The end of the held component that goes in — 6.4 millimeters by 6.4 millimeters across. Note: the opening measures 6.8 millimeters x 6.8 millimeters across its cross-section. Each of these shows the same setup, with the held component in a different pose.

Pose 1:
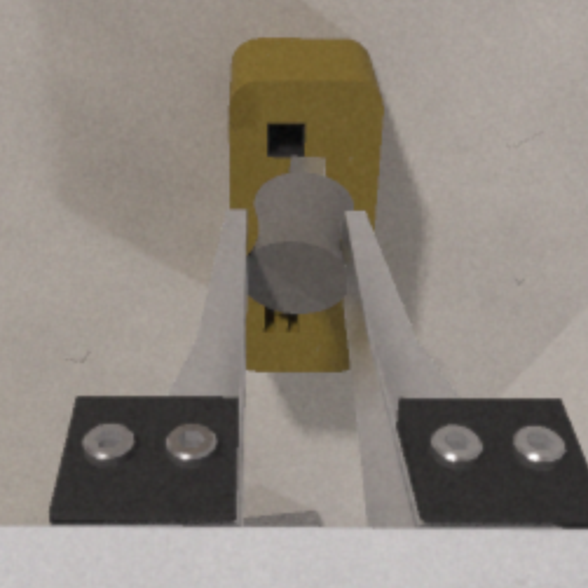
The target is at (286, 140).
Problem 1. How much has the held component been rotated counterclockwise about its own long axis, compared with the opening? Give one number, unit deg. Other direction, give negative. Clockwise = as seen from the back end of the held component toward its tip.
0
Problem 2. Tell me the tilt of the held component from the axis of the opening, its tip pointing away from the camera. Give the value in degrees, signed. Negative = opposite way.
0
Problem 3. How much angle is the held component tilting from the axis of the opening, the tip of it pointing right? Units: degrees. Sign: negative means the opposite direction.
6

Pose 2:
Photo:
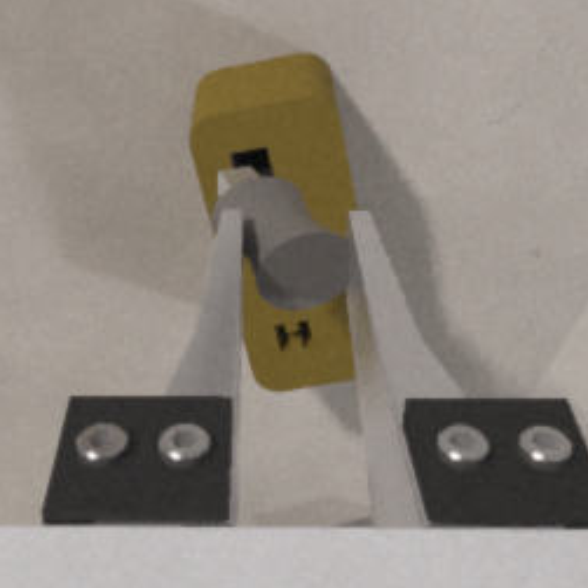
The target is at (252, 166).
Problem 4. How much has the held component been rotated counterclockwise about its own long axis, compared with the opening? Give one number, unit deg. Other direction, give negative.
-13
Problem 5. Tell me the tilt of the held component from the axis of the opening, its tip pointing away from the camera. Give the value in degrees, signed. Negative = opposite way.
5
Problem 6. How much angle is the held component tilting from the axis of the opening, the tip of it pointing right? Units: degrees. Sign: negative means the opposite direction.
-20

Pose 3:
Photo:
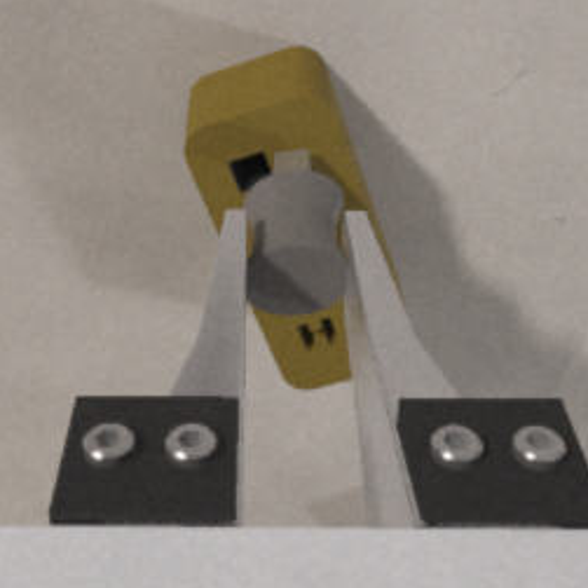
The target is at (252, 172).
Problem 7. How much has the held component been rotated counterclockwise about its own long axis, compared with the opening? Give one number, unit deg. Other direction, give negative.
-9
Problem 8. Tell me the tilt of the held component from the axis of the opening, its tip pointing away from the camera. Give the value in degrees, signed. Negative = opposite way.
-1
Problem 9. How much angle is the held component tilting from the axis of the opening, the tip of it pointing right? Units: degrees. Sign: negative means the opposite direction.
2

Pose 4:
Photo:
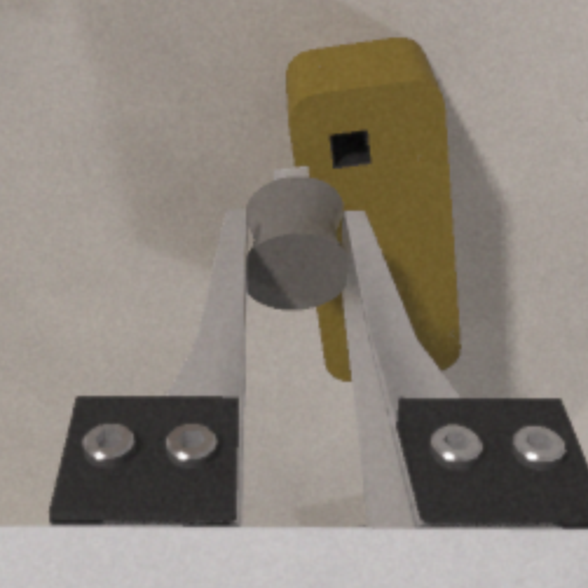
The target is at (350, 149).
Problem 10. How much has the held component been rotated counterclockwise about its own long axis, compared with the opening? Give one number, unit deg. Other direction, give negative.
0
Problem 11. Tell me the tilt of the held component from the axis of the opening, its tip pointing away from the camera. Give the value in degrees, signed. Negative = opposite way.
5
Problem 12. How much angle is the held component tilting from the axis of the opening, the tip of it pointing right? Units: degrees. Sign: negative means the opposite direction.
1

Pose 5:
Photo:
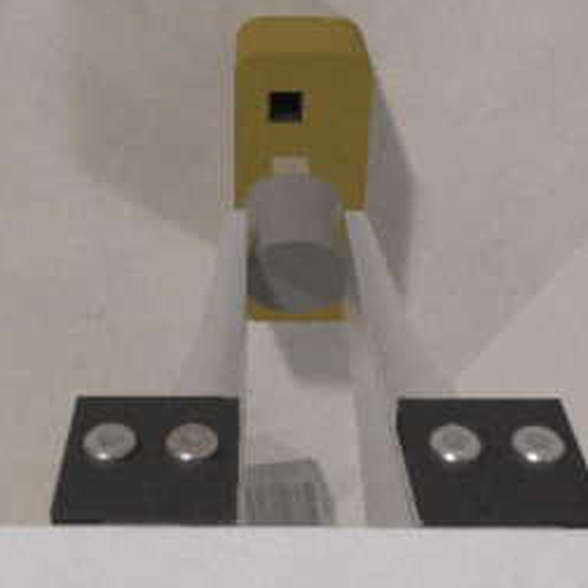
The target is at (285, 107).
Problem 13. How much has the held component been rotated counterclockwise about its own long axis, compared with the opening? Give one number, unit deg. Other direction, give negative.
0
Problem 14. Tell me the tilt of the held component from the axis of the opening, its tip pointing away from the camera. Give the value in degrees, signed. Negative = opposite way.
0
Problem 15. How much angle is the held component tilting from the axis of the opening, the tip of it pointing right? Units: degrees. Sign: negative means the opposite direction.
0

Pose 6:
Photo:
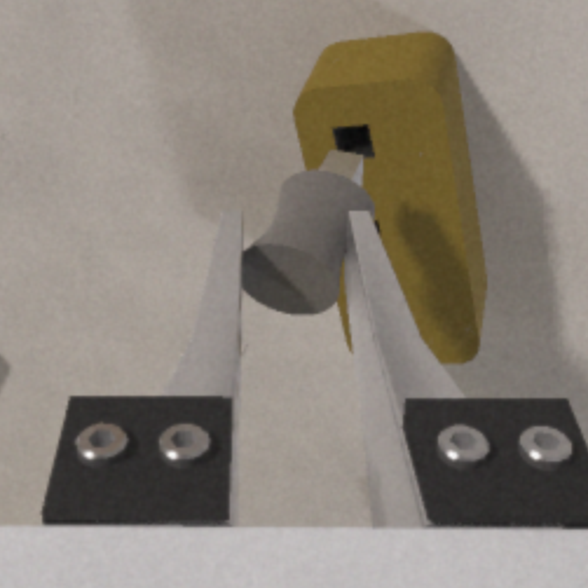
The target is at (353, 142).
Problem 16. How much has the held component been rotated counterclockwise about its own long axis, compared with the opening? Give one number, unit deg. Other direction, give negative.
-14
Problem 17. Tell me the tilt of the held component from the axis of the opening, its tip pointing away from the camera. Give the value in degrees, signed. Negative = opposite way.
-2
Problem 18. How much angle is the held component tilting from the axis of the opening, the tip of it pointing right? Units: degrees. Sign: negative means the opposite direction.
4

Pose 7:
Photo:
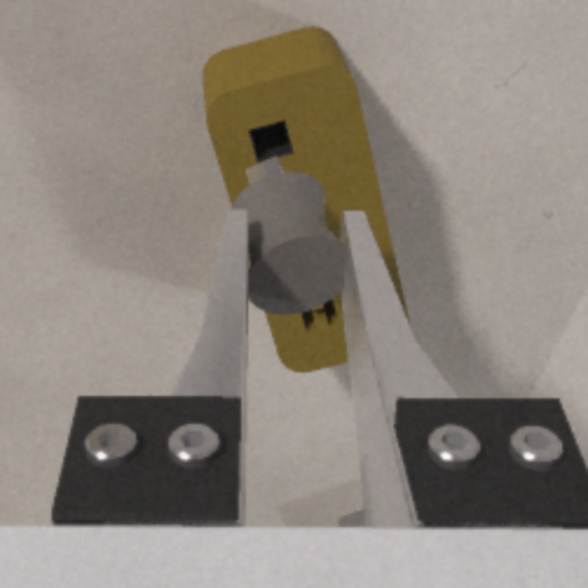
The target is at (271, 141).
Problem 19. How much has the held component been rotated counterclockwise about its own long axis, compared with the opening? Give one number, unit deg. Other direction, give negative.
8
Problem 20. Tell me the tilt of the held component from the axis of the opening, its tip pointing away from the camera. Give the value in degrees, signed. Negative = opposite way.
0
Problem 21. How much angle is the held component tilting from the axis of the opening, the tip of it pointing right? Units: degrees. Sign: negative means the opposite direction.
-3

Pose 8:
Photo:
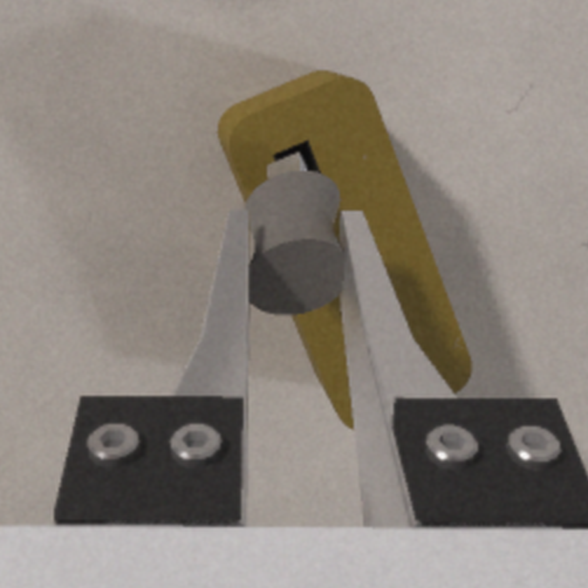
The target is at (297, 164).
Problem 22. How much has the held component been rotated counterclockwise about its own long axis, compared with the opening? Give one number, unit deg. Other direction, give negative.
4
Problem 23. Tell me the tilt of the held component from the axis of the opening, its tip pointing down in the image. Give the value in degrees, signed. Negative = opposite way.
-19
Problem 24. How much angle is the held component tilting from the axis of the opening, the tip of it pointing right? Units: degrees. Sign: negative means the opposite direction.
7
